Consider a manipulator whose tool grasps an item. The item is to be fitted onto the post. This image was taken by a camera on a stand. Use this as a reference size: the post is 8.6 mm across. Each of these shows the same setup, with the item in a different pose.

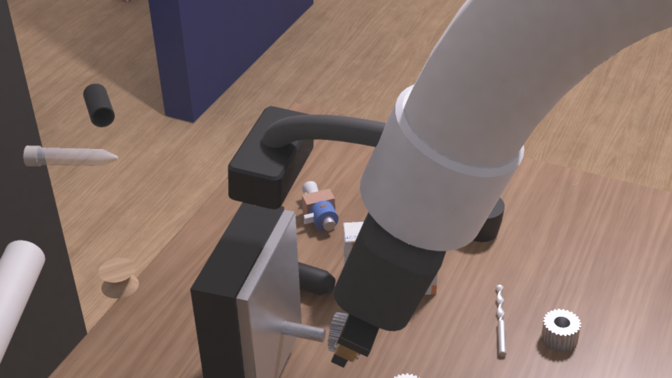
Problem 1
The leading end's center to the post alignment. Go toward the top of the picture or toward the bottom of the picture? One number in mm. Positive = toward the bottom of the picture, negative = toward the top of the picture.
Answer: 4
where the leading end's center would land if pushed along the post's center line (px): [326, 330]
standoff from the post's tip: 5 mm

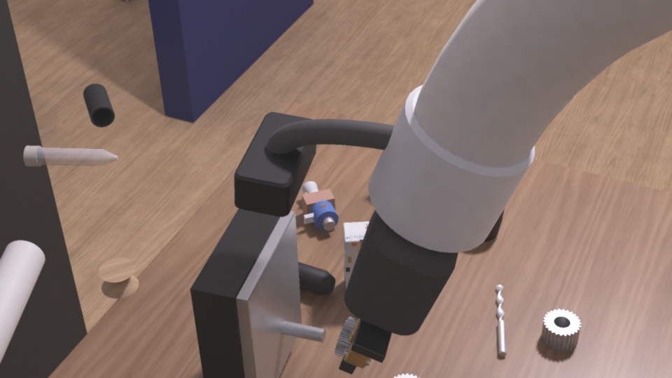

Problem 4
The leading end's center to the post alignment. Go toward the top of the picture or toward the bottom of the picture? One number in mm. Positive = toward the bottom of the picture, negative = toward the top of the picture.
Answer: 2
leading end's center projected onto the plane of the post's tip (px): [323, 331]
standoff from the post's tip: 12 mm

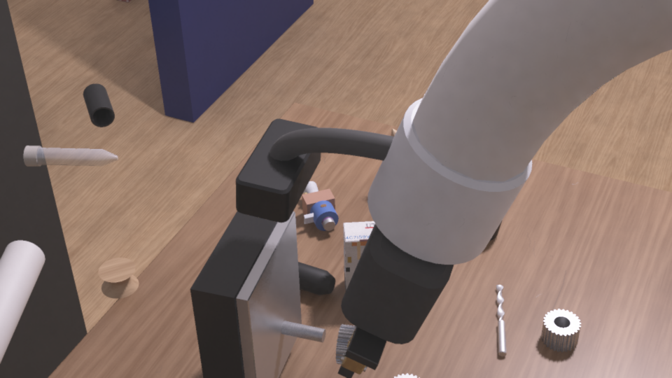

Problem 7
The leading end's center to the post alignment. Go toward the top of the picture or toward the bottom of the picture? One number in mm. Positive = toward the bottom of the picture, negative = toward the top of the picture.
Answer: -3
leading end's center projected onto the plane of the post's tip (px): [324, 341]
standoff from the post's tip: 10 mm

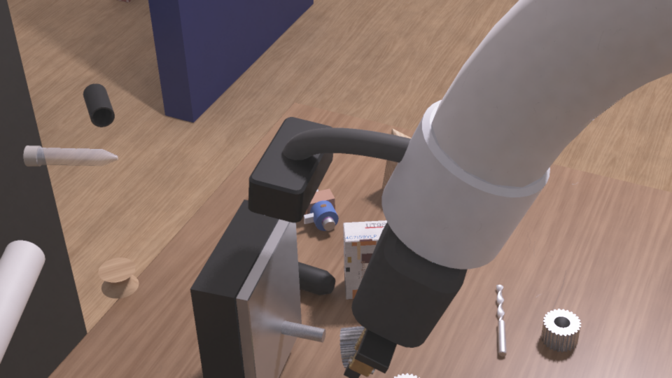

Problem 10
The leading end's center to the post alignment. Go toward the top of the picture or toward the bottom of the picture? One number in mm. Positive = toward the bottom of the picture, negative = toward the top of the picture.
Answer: -5
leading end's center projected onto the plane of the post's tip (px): [322, 343]
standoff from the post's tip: 14 mm

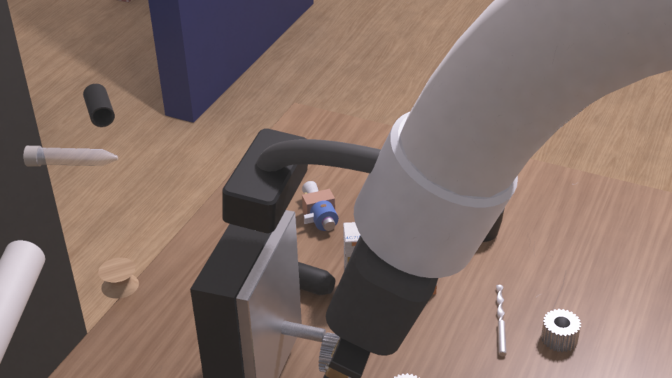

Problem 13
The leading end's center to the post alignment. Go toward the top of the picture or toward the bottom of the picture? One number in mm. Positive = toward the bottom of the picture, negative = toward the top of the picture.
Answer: -10
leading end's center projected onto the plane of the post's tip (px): [323, 351]
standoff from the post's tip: 0 mm

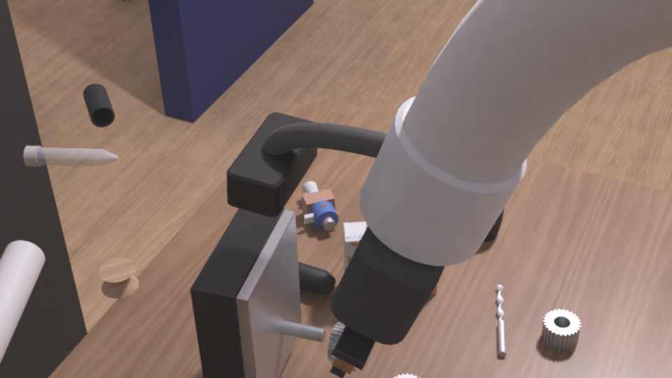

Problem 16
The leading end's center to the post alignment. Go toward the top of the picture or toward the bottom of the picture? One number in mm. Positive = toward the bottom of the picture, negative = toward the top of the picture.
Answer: -2
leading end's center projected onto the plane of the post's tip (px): [322, 338]
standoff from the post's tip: 8 mm

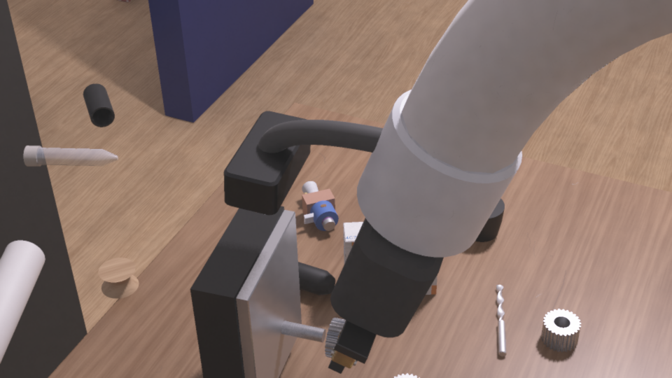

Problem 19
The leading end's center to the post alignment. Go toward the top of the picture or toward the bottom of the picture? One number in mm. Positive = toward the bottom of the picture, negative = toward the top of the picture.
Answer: 0
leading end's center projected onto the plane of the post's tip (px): [323, 335]
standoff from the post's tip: 5 mm

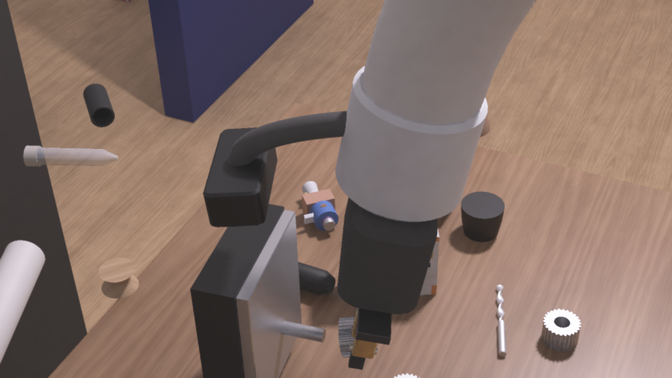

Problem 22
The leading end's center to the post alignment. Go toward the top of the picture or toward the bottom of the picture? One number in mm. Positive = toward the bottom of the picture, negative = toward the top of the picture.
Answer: 1
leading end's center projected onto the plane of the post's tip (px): [323, 334]
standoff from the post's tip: 12 mm
